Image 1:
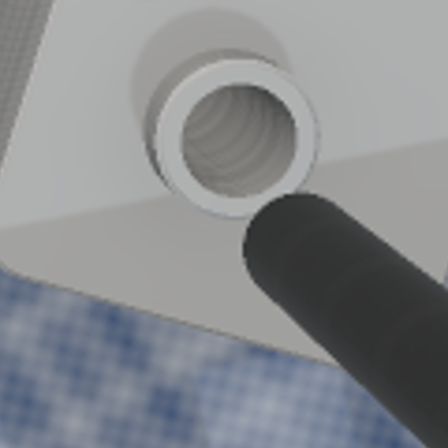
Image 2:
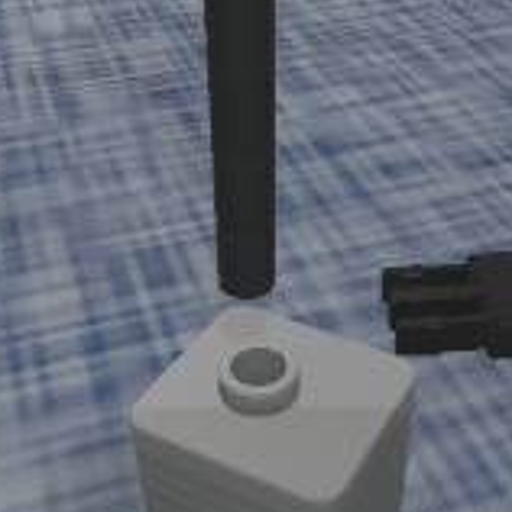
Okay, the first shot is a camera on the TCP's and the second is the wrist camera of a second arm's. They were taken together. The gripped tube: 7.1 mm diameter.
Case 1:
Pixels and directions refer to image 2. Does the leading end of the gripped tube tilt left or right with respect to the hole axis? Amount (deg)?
left, 1°
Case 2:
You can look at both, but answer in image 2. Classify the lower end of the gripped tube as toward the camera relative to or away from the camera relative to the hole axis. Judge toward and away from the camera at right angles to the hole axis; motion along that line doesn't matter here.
toward
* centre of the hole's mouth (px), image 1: (239, 141)
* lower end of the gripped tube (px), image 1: (299, 247)
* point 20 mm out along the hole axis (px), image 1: (312, 205)
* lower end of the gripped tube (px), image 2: (246, 281)
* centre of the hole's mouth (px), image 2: (258, 366)
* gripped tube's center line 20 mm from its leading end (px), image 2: (242, 138)
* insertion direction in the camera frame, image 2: [0.01, 0.78, 0.62]
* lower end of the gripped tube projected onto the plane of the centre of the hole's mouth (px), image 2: (252, 382)
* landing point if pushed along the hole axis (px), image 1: (236, 187)
